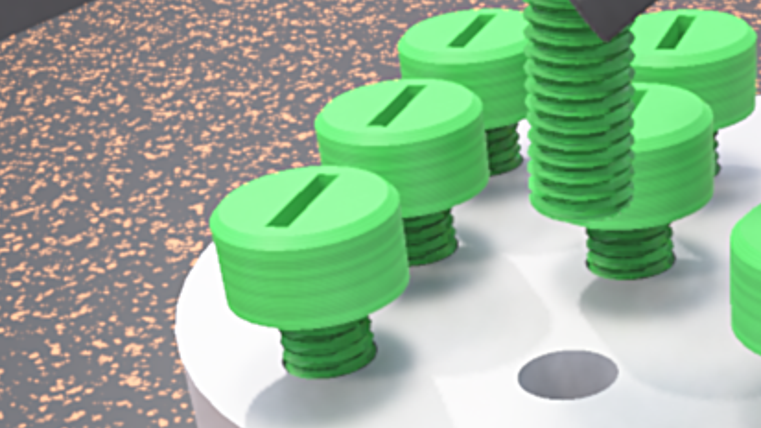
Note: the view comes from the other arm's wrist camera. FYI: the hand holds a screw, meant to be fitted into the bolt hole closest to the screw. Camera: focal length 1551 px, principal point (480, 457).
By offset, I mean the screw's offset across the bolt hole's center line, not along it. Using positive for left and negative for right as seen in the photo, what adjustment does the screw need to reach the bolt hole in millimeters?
+4.0 mm

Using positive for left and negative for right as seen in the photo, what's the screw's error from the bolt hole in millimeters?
-4.0 mm

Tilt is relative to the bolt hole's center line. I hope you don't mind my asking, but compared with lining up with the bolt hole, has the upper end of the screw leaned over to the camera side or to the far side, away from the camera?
Camera side

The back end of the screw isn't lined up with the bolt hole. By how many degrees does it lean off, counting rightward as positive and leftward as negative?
+3°

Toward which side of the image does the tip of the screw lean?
Left

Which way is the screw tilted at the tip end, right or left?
Left
